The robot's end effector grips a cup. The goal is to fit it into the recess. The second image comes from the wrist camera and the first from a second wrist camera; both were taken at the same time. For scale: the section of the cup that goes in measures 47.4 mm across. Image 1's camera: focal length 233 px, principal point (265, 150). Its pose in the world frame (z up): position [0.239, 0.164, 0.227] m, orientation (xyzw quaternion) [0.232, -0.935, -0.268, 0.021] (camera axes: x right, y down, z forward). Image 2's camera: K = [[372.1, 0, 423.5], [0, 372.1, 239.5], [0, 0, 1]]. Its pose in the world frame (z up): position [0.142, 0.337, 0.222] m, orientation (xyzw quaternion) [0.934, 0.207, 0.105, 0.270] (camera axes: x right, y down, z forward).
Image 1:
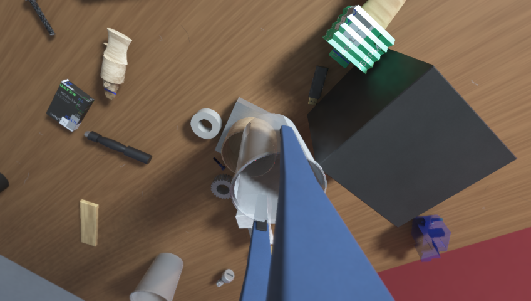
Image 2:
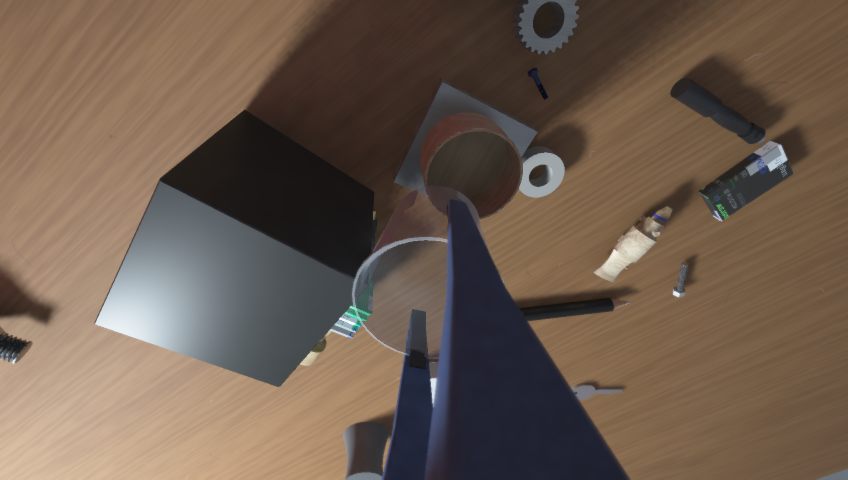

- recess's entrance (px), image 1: (248, 155)
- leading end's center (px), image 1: (270, 138)
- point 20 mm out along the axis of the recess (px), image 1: (244, 167)
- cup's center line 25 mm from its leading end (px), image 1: (272, 155)
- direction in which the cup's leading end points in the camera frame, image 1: [-0.07, -0.56, 0.83]
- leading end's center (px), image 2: (435, 226)
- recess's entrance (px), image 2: (474, 178)
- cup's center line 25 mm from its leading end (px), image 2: (433, 250)
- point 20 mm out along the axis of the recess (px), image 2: (482, 195)
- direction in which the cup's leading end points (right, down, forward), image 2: [0.07, -0.50, 0.86]
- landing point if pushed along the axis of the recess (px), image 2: (433, 218)
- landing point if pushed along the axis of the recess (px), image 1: (270, 133)

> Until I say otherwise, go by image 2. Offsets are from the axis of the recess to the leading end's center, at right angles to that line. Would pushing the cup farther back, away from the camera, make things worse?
Yes

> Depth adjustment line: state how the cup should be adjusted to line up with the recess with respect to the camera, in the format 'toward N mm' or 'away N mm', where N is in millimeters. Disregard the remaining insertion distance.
toward 16 mm

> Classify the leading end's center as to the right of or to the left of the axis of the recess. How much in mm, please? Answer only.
27 mm left

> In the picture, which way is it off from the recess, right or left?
left

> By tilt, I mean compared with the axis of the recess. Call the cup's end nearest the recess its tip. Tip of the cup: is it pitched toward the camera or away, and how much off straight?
Away, 6°

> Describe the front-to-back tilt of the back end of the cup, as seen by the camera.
Leaning toward the camera

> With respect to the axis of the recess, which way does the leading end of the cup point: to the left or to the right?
right

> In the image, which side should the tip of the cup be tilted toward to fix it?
Left

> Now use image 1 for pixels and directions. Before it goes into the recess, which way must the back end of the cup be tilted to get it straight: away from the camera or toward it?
The back end must be tilted 2° toward the camera.

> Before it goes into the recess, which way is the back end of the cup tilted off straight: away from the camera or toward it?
The back end is tilted 2° away from the camera.
